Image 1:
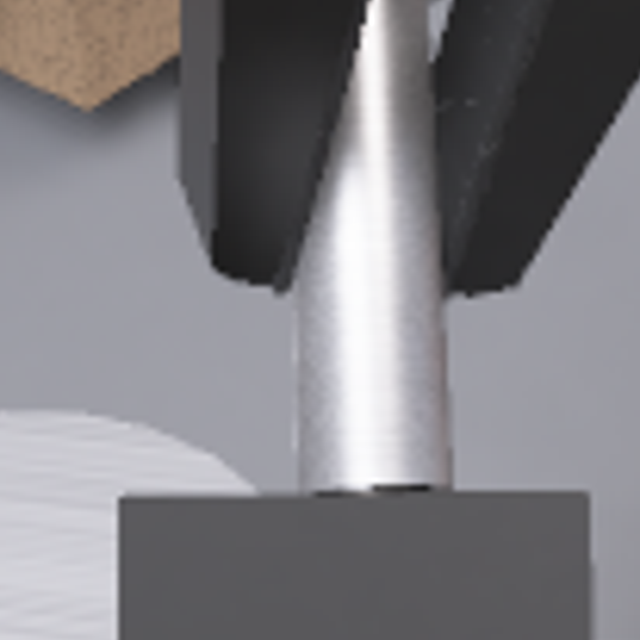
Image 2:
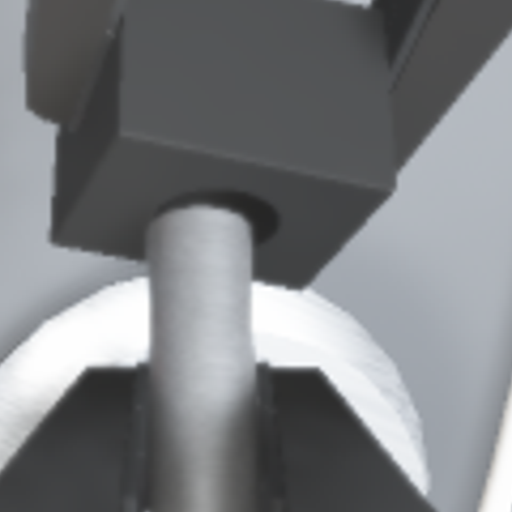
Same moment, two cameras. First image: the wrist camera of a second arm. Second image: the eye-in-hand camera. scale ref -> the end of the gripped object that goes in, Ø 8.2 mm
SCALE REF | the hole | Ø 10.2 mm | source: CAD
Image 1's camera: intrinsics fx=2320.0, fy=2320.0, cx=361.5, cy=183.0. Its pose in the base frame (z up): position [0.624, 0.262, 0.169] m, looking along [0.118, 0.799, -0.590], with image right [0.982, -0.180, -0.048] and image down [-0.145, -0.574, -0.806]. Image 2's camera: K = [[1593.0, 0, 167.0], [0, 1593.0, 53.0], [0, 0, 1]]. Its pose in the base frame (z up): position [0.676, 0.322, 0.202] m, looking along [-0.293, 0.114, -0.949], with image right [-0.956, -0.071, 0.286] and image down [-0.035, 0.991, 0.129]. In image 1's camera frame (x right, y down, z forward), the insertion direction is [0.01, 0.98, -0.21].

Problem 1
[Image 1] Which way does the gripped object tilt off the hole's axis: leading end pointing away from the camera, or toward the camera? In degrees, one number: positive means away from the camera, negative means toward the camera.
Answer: -2
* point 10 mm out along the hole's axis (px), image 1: (352, 318)

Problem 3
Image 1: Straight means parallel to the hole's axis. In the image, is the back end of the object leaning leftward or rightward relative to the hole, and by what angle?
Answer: Leftward, 2°

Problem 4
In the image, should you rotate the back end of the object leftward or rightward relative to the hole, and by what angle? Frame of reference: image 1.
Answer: Rightward, 2°
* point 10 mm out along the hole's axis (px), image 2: (216, 336)
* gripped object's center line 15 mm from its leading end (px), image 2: (202, 411)
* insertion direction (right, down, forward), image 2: [0.02, -0.81, 0.59]
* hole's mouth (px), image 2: (216, 222)

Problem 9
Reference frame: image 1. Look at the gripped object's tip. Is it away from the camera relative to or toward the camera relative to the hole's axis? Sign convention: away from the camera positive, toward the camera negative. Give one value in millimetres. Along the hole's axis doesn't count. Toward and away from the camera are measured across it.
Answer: 1

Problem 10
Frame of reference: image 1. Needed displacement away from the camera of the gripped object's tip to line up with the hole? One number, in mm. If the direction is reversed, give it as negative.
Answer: -1
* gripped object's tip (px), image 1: (376, 495)
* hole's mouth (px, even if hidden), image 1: (353, 507)
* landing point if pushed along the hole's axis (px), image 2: (198, 224)
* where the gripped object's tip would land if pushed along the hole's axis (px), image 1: (376, 508)
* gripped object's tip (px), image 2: (198, 231)
